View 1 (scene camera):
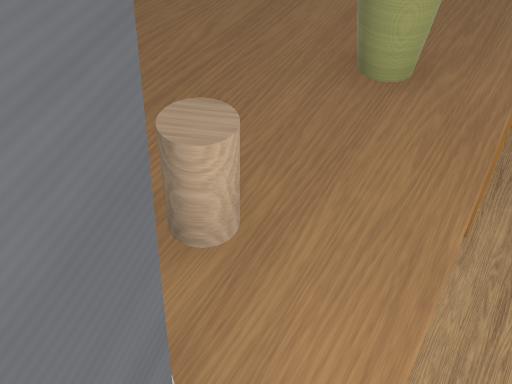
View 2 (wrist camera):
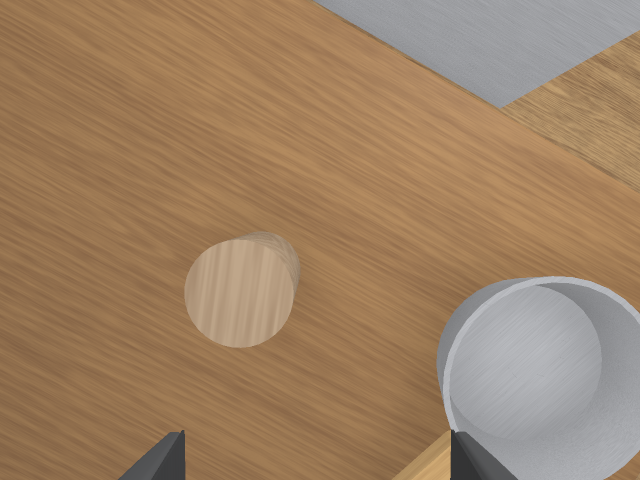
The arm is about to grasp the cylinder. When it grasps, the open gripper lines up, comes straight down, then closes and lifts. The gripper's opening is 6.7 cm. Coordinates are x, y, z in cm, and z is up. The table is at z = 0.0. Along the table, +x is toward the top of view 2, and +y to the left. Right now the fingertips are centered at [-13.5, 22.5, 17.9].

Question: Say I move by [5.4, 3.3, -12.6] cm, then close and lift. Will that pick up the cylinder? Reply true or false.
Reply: false

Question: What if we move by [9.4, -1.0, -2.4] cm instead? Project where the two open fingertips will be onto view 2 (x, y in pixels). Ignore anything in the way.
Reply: [236, 108] and [465, 108]

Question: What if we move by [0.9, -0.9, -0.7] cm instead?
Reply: [225, 416] and [475, 416]
